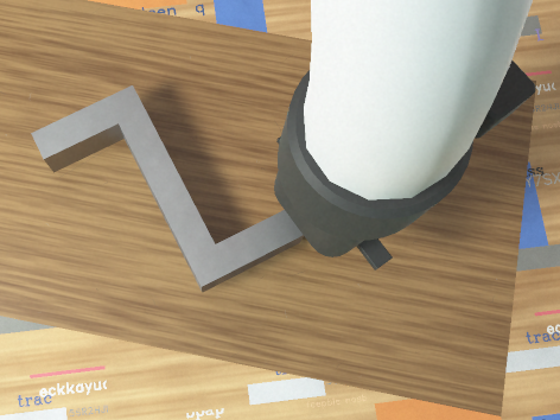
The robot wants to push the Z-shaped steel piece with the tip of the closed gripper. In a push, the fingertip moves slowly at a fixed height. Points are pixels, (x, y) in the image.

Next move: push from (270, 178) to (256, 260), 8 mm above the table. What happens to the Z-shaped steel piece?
It slides, and turns clockwise by about 20° (seen from above).
